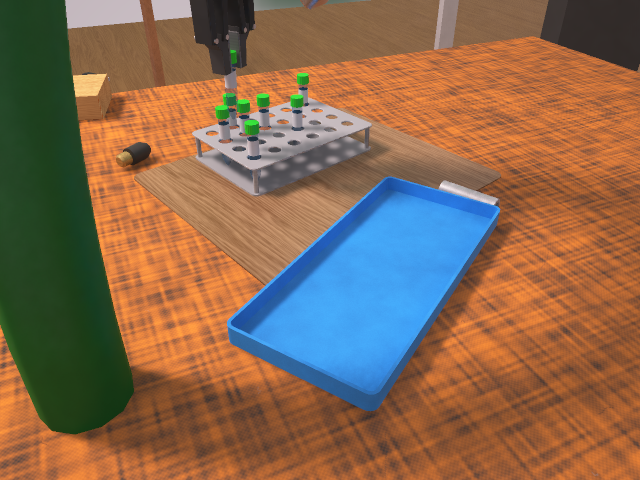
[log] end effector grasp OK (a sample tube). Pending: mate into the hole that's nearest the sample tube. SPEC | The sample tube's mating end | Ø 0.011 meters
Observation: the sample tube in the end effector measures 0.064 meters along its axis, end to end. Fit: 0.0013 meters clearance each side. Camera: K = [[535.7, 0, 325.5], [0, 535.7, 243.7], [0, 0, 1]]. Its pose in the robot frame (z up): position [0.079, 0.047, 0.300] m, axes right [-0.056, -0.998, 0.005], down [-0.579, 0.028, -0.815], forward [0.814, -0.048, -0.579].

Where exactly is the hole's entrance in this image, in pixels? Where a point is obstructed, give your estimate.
(239, 148)

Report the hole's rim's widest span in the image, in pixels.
13

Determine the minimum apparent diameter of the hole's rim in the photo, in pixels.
6

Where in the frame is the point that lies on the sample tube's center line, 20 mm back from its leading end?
(232, 98)

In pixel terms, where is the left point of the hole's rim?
(232, 148)

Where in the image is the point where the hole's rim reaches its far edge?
(239, 145)

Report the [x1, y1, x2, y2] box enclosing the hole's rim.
[232, 145, 246, 151]

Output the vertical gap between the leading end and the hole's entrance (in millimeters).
32.1

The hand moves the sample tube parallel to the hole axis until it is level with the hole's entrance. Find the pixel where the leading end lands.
(236, 148)

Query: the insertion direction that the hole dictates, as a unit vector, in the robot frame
[0.00, 0.00, -1.00]

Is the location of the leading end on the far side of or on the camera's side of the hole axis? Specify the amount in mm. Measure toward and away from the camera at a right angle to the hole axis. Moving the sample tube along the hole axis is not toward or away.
Hard to tell from this view: probably between 3.0 mm to the camera's side and 7.0 mm to the far side. I'd look again from closer, or from another side.

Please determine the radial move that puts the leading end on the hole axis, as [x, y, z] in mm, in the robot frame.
[1.2, -3.0, 0.0]

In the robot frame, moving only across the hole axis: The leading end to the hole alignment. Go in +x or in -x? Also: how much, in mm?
Can't tell exactly from this view: probably between 3.0 mm -x and 7.0 mm +x. I'd look again from closer, or from another side.
